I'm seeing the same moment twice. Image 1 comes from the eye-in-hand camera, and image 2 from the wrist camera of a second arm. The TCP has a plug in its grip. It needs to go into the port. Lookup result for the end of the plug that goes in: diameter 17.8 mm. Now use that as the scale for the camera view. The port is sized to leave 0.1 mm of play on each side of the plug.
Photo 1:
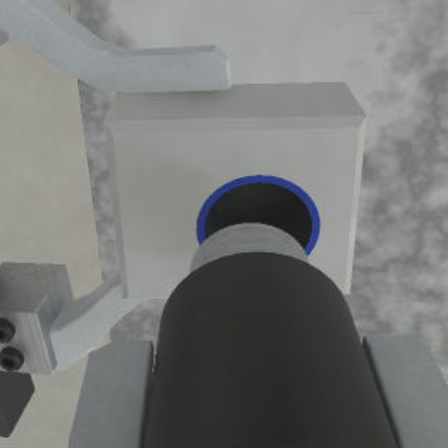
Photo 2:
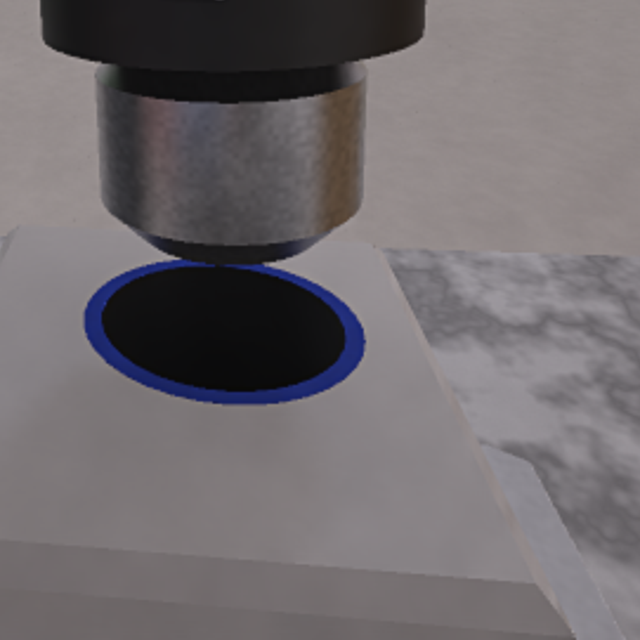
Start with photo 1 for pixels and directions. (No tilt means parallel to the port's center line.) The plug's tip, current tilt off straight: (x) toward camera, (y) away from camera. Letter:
y

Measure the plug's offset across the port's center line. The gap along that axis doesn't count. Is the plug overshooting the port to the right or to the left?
left

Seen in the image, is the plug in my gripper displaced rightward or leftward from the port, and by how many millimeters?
Leftward, 2.2 mm
